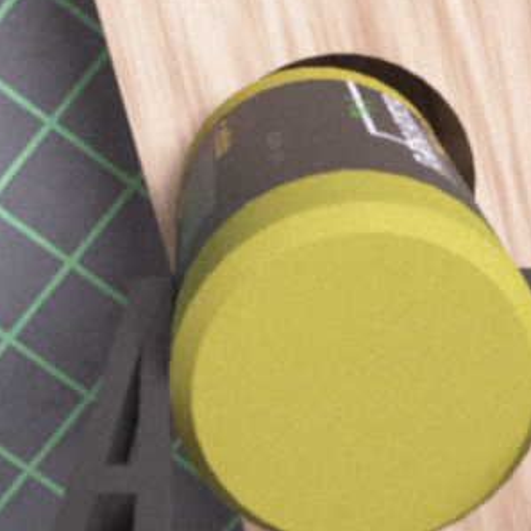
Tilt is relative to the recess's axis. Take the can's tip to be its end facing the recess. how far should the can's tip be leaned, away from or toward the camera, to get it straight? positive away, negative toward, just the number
+2°
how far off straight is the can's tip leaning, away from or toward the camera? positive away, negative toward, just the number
-2°
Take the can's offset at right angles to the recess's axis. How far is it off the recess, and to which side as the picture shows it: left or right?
3.5 mm to the left
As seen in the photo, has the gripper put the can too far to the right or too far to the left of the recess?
It has put it too far to the left.
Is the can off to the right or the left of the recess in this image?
The left
